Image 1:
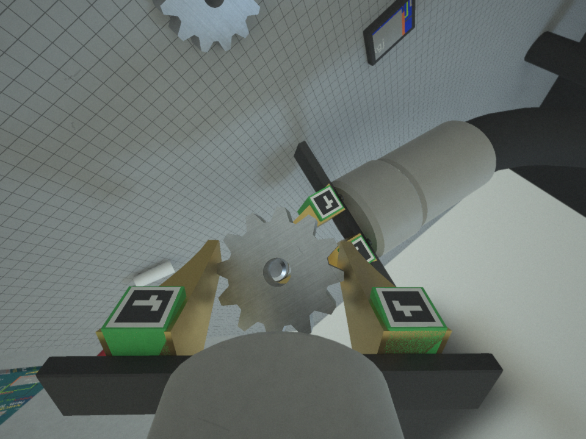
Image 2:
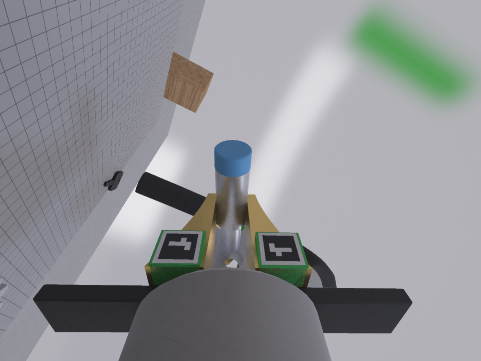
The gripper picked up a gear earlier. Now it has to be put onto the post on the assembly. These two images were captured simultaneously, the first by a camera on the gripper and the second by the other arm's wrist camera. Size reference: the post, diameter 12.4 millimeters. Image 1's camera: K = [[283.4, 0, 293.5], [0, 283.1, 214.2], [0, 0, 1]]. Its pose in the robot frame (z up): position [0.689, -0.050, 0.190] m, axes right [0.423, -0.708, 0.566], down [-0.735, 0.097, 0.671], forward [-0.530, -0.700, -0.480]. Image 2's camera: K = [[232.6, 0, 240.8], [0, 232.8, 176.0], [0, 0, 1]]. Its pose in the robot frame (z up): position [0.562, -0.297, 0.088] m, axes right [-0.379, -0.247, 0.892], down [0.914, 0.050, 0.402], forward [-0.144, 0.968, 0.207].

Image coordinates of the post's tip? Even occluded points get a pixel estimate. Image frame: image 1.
(274, 269)
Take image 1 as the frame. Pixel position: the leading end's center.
(282, 270)
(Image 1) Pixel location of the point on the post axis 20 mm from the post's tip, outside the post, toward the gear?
(273, 271)
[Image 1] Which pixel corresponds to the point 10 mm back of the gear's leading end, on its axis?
(278, 271)
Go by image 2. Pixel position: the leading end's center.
(233, 259)
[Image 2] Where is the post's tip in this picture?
(230, 246)
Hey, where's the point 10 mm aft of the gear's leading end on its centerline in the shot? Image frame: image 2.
(231, 265)
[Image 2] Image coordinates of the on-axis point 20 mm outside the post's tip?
(229, 263)
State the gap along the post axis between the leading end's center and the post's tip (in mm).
9.7
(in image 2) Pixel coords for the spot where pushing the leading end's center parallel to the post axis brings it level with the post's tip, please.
(233, 250)
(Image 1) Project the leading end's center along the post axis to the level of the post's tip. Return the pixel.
(282, 269)
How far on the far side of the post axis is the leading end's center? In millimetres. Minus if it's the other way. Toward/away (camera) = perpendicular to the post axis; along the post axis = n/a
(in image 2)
-3.6
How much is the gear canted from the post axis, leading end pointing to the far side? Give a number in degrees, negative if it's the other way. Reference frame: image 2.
-10
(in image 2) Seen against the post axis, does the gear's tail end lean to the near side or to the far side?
far side
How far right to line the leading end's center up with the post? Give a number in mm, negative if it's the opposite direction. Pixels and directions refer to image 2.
-2.3
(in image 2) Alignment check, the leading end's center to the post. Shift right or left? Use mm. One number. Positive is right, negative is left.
-2.3
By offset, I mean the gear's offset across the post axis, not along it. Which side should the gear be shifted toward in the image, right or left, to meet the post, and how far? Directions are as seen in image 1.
Left, 4.3 mm
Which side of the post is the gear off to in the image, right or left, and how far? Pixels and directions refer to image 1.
Right, 4.3 mm
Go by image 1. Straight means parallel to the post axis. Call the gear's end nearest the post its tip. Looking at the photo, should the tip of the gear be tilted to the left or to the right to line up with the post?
To the left.
